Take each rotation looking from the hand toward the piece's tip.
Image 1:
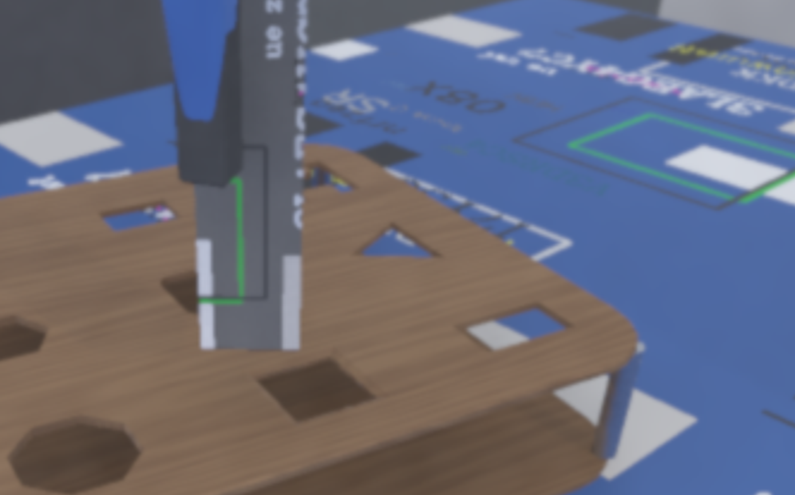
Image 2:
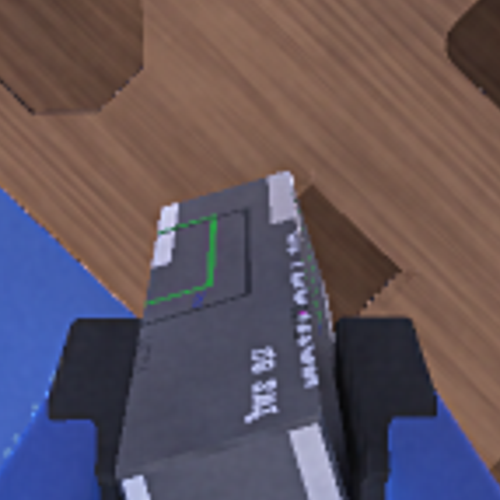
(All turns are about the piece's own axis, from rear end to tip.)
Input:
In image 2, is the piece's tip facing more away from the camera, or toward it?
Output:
away
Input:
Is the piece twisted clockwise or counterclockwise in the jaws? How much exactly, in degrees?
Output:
counterclockwise, 16°
